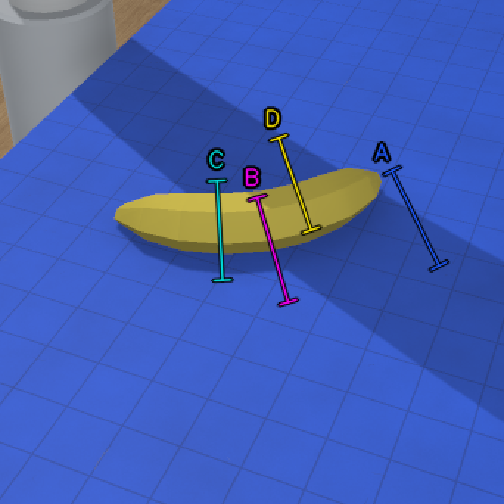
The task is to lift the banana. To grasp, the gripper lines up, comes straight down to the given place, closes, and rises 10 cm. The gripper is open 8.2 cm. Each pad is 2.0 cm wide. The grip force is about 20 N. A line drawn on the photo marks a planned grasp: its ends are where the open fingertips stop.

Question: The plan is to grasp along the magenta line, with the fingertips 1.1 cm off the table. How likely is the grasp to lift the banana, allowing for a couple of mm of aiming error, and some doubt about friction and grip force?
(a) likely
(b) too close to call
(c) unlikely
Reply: a
